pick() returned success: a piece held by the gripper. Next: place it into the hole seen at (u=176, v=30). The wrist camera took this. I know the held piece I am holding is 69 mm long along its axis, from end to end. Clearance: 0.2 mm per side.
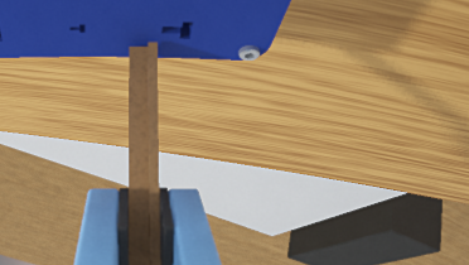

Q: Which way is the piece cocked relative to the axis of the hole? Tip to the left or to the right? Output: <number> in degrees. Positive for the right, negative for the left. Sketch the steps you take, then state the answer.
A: Tip at (143, 48)
50 mm back along its center line: (143, 227)
If it were straight, that would be at (145, 224)
The difference has a component of 2.4 px to the left
At about 4.08 px/mm, that's 2.4 / 4.08 = 0.6 mm
Its back end leans asin(0.6 / 50) = 1° that way, so its tip points to the right
Answer: 1

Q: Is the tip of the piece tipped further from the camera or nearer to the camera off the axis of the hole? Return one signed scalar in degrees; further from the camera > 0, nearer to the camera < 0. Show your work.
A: Tip at (143, 48)
50 mm back along its center line: (143, 227)
If it were straight, that would be at (145, 224)
The difference has a component of 3.1 px further from the camera
At about 1.17 px/mm, that's 3.1 / 1.17 = 2.6 mm
Its back end leans asin(2.6 / 50) = 3° that way, so its tip points nearer to the camera
Answer: -3

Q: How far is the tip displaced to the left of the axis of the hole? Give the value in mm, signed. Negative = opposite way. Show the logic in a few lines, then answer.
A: Tip at (143, 48), hole at (176, 30)
Gap along the axis ≈ 1.2 mm
Pushed straight in, it lands at (143, 45)
Its miss has a component of 34.4 px to the left
Scale that way ≈ 3.73 px/mm
Offset = 34.4 / 3.73 = 9.2 mm
Answer: 9.2

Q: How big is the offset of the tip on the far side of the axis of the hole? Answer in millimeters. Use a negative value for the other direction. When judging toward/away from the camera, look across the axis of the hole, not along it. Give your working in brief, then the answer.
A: Tip at (143, 48), hole at (176, 30)
Gap along the axis ≈ 1.2 mm
Pushed straight in, it lands at (143, 45)
Its miss has a component of 14.0 px further from the camera
Scale that way ≈ 2.04 px/mm
Offset = 14.0 / 2.04 = 6.9 mm
Answer: 6.9

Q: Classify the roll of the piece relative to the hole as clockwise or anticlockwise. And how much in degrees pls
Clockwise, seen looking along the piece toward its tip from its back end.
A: Anticlockwise, 2°
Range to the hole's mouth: 16.6 cm
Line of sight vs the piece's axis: 60°
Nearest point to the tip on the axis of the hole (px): (177, 34)
